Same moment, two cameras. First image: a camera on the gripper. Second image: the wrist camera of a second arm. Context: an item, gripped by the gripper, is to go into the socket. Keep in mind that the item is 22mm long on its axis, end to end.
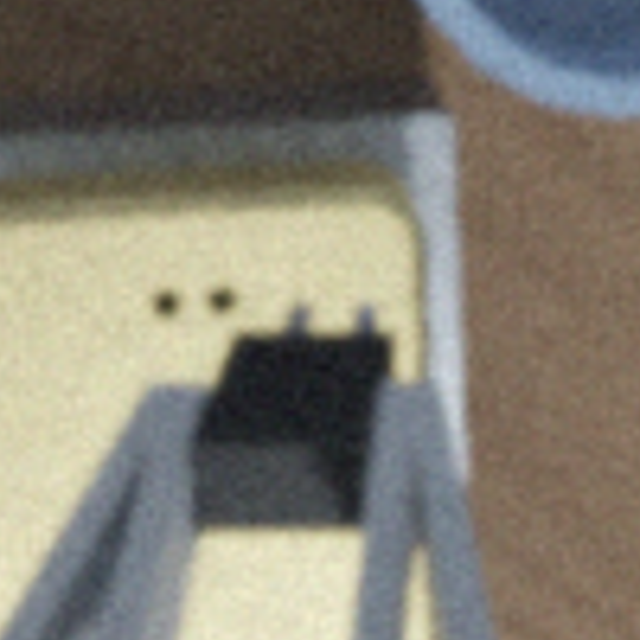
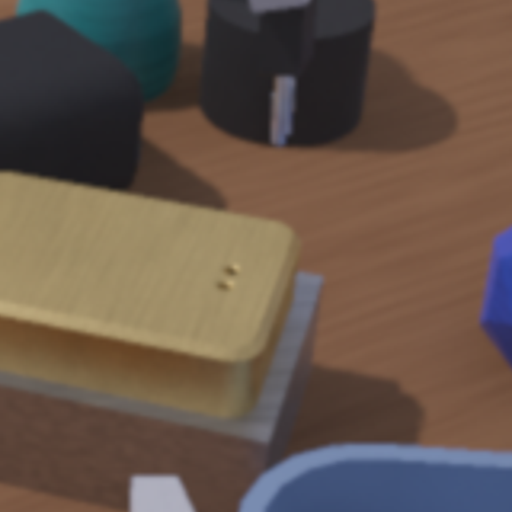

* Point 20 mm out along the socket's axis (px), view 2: (241, 132)
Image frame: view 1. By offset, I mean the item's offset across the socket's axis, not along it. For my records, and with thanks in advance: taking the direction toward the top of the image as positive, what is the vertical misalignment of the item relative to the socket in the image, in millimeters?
+5.8 mm
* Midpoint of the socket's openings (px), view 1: (194, 302)
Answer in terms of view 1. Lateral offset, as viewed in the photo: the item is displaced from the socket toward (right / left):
Right
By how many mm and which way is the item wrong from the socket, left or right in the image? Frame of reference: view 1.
7.6 mm right
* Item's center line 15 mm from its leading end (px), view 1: (301, 423)
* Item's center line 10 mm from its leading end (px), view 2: (286, 48)
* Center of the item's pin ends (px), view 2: (281, 137)
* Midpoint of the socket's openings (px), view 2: (227, 277)
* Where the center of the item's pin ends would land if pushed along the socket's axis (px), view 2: (260, 321)
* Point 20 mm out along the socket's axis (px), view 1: (192, 399)
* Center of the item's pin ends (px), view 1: (333, 313)
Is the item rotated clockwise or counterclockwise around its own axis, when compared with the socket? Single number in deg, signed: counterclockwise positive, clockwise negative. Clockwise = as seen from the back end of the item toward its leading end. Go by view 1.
-1
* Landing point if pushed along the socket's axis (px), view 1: (312, 209)
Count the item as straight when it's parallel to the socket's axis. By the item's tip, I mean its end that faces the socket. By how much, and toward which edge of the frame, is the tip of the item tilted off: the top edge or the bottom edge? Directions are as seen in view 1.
4° toward the top edge
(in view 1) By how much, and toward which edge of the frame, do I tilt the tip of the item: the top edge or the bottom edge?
4° toward the bottom edge
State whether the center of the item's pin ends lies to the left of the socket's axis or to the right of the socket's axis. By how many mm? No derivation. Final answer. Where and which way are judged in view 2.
Right, 4.4 mm
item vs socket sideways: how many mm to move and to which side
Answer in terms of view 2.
4.4 mm, left
